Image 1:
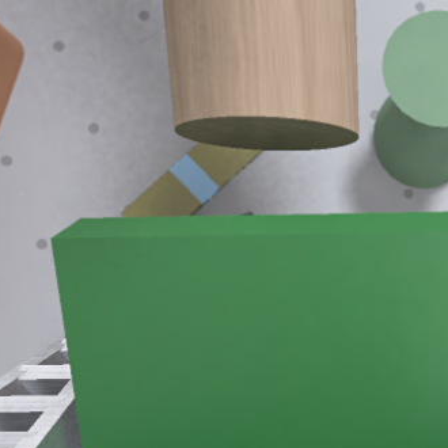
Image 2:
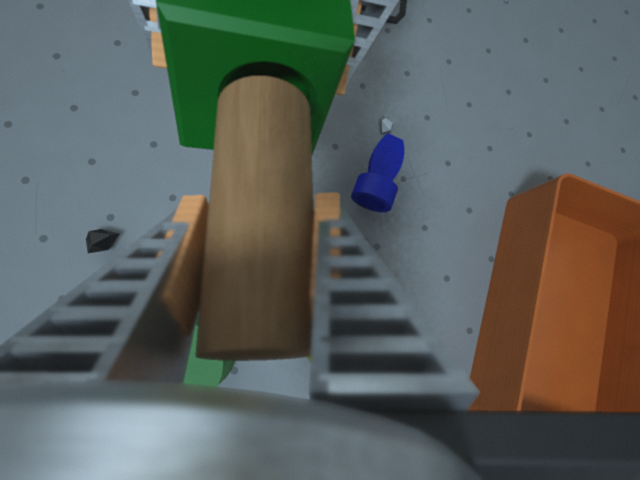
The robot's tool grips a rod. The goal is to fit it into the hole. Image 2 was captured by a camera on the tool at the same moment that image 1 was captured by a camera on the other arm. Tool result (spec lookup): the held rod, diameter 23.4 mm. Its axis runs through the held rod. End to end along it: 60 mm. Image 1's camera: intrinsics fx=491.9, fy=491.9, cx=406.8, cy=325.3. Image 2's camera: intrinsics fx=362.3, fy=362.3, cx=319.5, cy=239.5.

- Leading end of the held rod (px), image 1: x=271, y=136
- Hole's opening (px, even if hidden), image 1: x=278, y=219
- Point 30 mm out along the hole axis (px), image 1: x=264, y=1
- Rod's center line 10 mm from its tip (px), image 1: x=266, y=54
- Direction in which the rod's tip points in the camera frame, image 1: [0.01, 0.98, 0.18]
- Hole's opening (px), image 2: x=268, y=102
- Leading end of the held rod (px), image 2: x=264, y=112
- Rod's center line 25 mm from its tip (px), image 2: x=262, y=197
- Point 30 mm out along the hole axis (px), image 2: x=267, y=193
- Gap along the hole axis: 10.6 mm
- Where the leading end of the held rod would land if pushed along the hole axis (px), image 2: x=265, y=81
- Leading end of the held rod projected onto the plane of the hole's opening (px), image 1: x=276, y=218

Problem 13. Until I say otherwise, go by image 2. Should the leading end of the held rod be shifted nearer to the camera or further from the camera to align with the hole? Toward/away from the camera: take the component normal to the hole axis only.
Further

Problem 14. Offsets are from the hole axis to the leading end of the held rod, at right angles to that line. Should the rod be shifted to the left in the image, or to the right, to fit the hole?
It should be shifted to the right.
